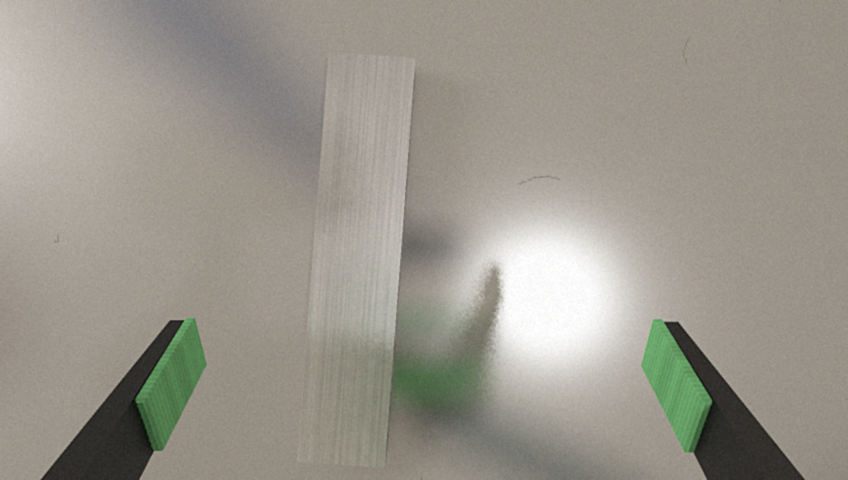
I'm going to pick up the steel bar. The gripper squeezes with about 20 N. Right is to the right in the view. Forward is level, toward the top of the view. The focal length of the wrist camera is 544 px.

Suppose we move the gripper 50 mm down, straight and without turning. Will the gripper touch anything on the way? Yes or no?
No

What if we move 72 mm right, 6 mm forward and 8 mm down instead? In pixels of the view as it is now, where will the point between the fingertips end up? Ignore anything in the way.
(720, 312)

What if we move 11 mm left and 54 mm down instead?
(390, 312)
